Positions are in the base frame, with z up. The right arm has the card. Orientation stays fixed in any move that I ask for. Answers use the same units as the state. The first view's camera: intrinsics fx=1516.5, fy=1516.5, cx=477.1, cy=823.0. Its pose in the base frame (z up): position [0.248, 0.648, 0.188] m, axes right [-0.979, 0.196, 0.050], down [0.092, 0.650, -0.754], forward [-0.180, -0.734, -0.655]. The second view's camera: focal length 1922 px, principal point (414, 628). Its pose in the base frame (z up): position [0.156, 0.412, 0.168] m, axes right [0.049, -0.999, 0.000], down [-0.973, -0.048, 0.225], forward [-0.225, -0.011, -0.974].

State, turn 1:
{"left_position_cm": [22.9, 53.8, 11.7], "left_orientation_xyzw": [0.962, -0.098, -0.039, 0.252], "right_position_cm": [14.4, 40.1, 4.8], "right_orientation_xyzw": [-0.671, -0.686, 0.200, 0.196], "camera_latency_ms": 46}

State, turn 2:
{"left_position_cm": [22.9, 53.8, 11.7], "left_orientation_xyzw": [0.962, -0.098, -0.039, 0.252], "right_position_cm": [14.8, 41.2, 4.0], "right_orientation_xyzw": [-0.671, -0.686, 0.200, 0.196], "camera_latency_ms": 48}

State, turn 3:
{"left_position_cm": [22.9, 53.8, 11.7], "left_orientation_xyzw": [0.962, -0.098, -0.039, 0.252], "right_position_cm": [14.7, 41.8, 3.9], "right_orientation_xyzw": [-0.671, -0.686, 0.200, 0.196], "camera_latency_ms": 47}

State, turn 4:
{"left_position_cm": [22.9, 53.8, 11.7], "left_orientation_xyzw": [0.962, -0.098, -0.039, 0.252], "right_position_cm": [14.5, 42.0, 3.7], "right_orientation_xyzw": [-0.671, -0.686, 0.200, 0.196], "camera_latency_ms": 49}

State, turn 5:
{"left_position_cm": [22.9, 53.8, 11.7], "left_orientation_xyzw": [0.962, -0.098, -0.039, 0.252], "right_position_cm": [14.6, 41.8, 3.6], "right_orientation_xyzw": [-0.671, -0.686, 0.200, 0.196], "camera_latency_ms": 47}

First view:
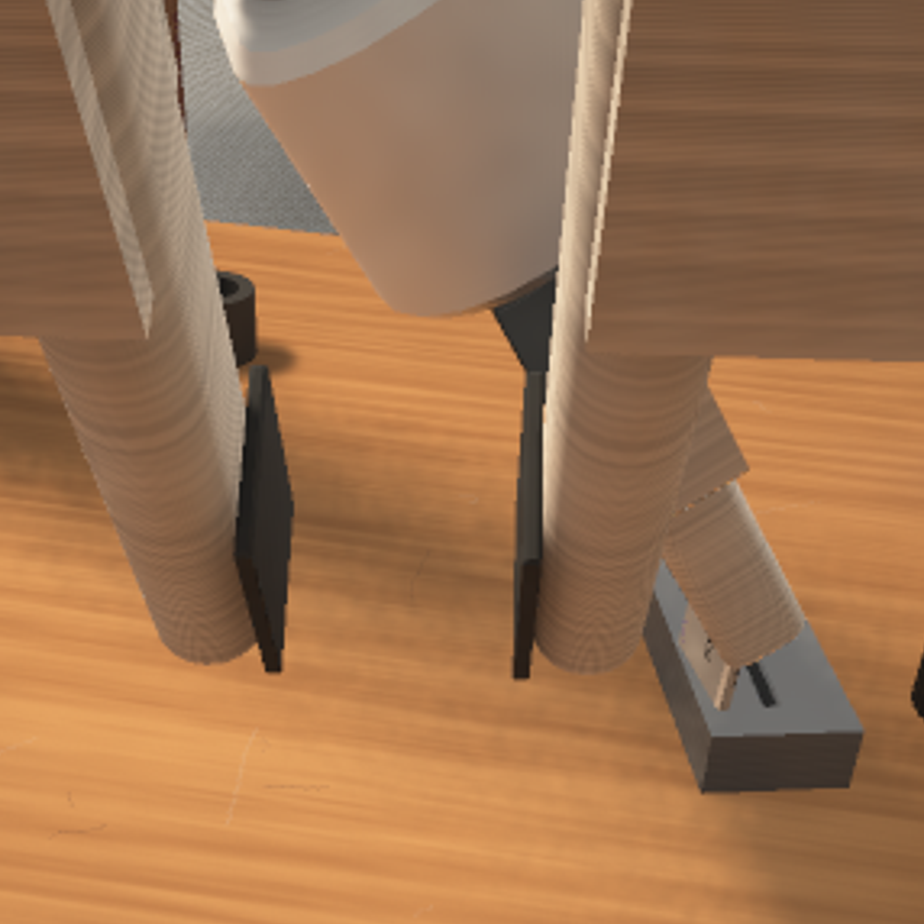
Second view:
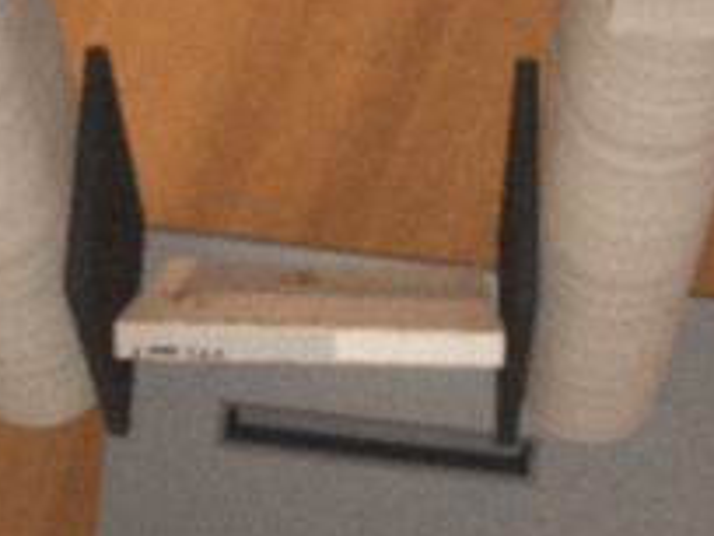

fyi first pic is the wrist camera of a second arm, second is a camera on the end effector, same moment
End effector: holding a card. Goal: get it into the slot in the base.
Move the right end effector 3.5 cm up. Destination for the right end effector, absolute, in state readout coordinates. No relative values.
[14.6, 41.8, 7.1]
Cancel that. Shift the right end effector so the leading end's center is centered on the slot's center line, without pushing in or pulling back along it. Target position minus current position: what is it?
[-1.3, -0.5, 0.0]
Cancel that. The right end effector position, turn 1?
[14.4, 40.1, 4.8]
